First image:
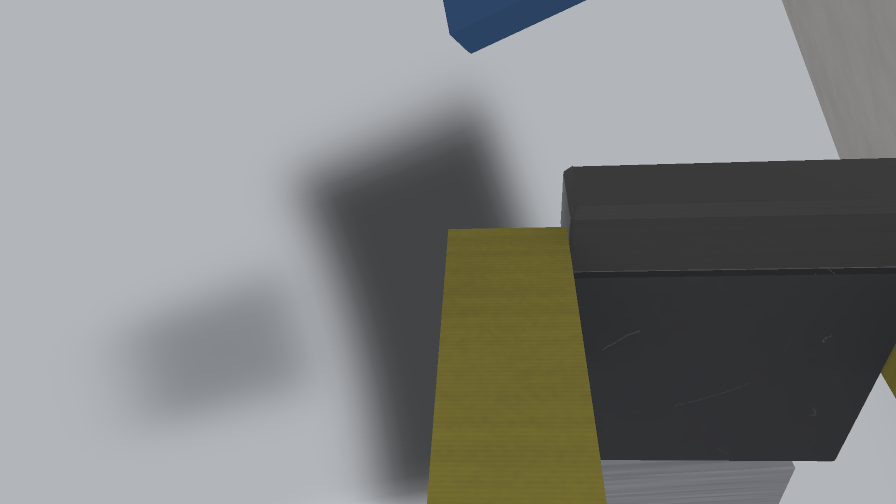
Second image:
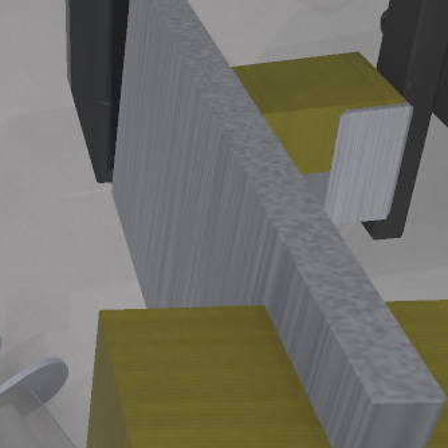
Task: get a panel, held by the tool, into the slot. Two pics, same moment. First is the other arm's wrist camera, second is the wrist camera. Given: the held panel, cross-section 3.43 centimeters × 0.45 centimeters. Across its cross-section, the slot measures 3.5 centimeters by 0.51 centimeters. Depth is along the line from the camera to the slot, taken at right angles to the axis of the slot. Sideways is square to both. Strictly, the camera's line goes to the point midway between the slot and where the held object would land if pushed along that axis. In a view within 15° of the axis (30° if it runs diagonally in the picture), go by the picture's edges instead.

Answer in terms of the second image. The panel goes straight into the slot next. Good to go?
Not yet. Twist the panel 4.2° counterclockwise, as seen from its tail end. Then push it straight in.
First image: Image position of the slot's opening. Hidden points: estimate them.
(685, 433)
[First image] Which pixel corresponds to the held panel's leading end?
(679, 461)
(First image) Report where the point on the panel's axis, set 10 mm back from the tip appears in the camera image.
(670, 495)
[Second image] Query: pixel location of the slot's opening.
(128, 68)
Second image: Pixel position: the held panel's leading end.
(136, 88)
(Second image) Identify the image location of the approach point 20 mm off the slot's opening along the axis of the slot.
(153, 124)
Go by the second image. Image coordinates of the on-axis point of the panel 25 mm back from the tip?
(170, 169)
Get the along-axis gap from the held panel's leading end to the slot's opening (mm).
7.4
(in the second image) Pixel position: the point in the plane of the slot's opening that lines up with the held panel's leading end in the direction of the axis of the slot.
(128, 69)
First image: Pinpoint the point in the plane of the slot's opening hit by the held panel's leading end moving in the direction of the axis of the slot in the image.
(687, 432)
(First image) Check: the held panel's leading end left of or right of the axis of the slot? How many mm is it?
0.1 mm right
